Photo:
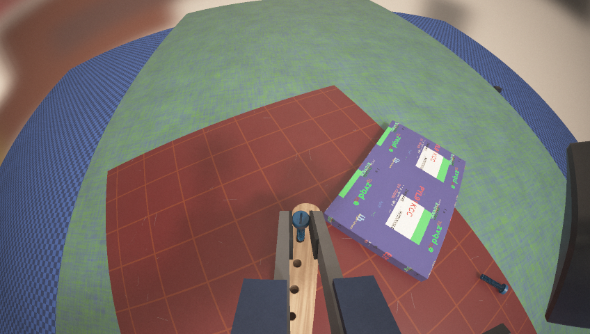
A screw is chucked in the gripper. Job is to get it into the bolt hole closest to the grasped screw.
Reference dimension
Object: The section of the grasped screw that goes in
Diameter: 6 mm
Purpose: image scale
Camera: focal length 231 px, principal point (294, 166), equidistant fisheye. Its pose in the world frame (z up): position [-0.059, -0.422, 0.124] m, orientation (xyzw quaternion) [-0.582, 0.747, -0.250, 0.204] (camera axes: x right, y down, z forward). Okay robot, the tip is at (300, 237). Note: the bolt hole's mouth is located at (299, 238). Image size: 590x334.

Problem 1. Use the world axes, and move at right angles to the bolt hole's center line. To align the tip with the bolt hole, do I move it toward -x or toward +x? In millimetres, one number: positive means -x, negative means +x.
0

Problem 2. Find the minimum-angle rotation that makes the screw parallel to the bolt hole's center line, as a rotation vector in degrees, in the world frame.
[1, 2, 0]

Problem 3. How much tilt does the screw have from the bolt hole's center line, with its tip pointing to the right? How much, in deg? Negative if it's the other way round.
0

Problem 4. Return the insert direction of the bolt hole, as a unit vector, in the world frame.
[0.00, 0.00, -1.00]

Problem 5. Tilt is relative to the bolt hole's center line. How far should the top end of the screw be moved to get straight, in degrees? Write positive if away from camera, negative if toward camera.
+3°

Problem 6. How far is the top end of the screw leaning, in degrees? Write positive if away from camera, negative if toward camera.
-3°

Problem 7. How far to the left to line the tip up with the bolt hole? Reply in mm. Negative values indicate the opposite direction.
1

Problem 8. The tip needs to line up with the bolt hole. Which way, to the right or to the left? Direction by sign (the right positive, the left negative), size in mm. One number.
-1

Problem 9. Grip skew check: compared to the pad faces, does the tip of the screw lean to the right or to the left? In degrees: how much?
Right, 3°

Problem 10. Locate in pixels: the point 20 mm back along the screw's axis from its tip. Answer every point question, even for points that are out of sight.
(300, 229)

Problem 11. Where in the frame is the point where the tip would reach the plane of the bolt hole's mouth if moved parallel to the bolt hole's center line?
(300, 237)

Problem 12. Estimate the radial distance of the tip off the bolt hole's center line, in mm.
1 mm

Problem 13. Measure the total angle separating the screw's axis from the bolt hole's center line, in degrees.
3°
